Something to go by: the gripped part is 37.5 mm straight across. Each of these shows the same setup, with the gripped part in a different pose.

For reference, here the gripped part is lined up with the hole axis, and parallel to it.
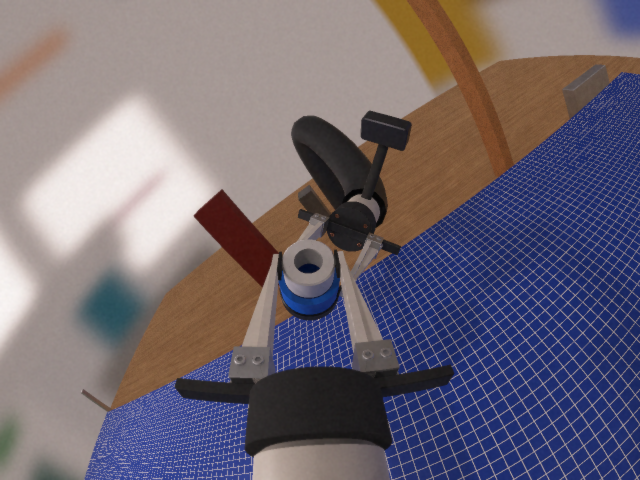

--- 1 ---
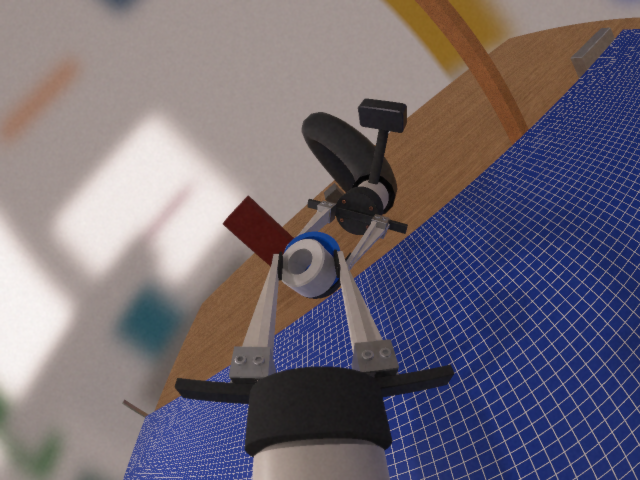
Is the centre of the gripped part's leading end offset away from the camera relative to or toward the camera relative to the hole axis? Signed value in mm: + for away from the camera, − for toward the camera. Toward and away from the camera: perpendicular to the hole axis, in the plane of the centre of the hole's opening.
-21.2
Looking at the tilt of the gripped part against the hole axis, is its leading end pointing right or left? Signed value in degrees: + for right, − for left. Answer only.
19
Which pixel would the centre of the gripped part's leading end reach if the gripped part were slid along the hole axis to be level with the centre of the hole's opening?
x=315, y=277
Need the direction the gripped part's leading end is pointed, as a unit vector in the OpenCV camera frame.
[0.47, 0.50, 0.73]

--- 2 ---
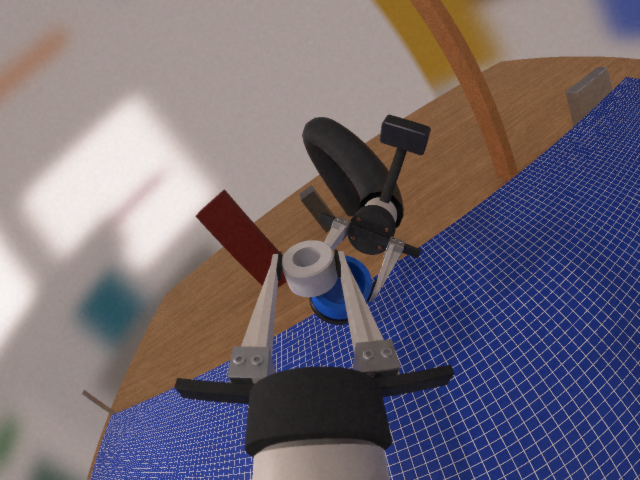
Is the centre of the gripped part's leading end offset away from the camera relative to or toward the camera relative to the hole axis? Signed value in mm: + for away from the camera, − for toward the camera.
-2.4
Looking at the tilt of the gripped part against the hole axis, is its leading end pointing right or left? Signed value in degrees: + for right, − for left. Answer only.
13
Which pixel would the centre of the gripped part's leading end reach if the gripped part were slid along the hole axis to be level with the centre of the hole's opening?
x=312, y=281
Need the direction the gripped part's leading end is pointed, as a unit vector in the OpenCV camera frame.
[0.19, 0.77, 0.61]

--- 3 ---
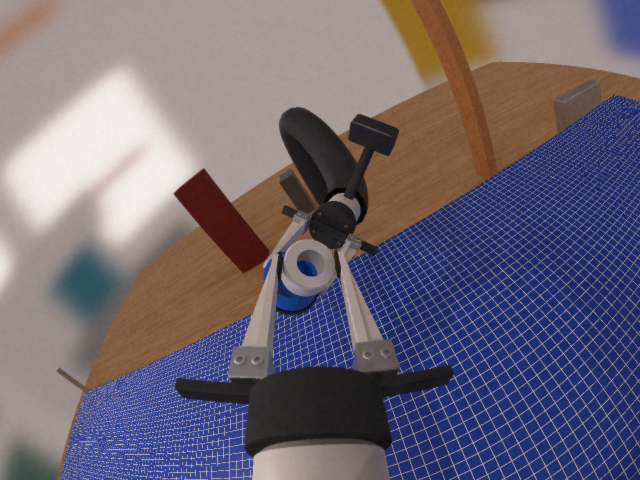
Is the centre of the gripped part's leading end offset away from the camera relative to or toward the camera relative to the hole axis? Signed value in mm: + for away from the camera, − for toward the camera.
-3.1
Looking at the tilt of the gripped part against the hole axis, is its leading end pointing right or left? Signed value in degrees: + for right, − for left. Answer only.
-8
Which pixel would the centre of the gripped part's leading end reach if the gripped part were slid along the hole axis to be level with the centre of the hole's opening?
x=303, y=280
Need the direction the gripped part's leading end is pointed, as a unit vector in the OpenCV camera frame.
[-0.26, 0.42, 0.87]

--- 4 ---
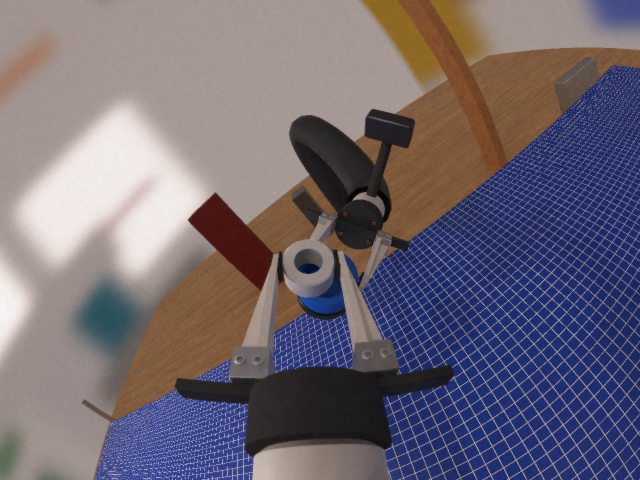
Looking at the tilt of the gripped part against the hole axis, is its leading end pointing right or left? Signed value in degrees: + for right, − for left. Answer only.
0
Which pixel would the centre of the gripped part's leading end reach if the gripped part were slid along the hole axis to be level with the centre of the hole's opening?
x=309, y=275
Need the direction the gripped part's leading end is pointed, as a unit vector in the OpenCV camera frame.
[-0.02, 0.56, 0.83]

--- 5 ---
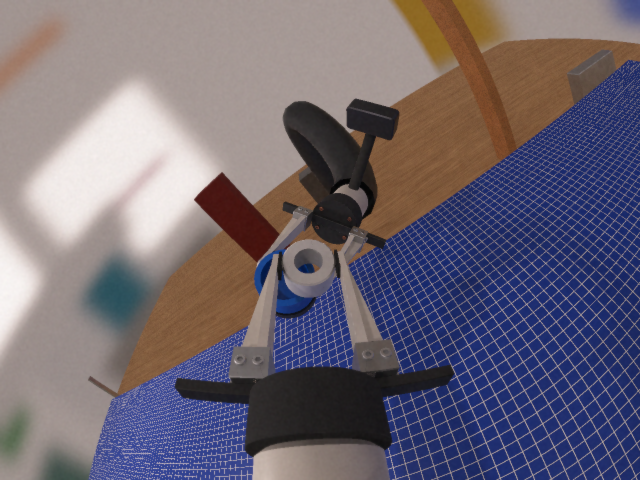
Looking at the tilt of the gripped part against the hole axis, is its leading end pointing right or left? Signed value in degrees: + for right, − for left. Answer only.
-2
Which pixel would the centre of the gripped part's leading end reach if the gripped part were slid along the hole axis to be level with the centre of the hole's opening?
x=309, y=275
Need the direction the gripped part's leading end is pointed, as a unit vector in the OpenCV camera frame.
[-0.01, 0.57, 0.82]

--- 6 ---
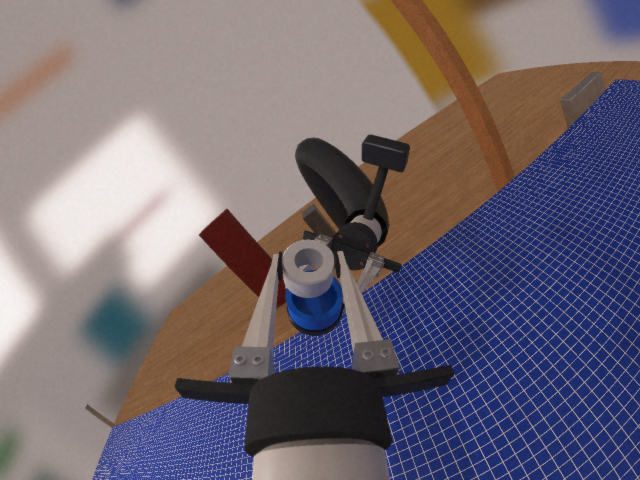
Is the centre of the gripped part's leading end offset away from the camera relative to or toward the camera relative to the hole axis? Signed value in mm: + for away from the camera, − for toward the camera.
4.3
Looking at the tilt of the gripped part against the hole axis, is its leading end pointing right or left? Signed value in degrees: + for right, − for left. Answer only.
-4
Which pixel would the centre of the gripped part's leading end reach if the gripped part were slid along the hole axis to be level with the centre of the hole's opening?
x=309, y=290
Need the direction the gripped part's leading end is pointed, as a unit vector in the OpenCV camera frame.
[-0.05, 0.62, 0.78]

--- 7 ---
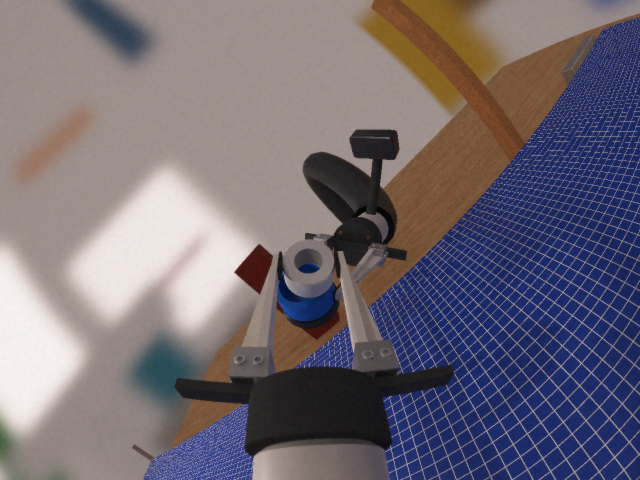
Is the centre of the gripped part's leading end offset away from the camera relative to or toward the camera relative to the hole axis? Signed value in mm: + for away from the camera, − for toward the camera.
-2.7
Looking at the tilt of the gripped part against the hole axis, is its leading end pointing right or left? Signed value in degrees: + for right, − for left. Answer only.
-8
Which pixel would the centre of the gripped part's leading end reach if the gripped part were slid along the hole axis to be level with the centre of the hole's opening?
x=311, y=281
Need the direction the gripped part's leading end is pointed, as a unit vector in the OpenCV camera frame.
[-0.01, 0.57, 0.82]
